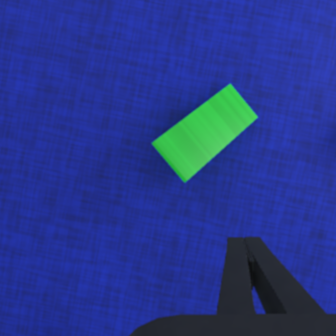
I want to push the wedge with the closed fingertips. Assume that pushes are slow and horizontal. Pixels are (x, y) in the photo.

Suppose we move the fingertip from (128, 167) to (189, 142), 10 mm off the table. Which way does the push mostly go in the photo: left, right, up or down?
right

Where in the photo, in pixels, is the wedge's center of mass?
(198, 138)

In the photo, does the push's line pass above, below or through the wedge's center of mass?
Through it

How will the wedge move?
It slides along with almost no turn.
